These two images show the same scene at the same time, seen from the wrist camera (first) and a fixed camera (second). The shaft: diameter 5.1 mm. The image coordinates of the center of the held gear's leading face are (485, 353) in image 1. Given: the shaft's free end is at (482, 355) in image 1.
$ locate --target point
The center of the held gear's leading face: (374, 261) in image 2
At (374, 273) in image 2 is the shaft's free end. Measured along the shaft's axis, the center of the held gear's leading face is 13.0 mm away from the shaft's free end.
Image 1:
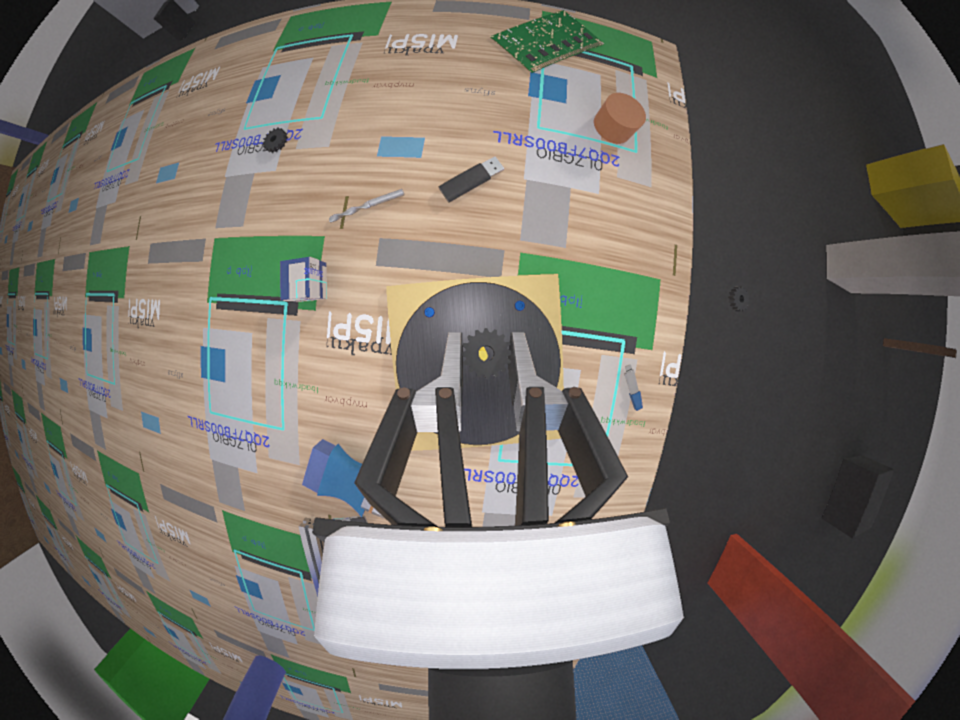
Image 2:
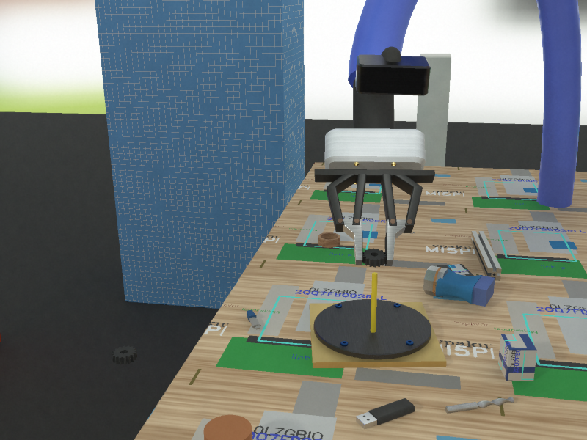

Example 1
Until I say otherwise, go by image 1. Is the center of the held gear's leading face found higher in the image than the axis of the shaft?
Yes
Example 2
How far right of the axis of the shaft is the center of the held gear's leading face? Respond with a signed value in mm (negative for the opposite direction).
1.2
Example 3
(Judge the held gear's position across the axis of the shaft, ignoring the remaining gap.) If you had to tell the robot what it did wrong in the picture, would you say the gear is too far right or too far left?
I'd say it's too far right.
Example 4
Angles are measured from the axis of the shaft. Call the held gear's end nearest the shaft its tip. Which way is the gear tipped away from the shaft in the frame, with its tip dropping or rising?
dropping
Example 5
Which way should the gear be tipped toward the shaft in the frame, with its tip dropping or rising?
rising
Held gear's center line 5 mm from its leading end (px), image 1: (486, 353)
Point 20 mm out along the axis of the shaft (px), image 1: (484, 361)
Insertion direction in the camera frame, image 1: [-0.03, -0.13, 0.99]
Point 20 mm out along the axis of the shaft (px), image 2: (375, 252)
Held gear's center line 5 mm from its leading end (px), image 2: (374, 256)
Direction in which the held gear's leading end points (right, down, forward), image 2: [0.01, 0.89, 0.45]
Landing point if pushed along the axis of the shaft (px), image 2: (373, 274)
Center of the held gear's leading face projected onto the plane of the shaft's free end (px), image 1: (484, 350)
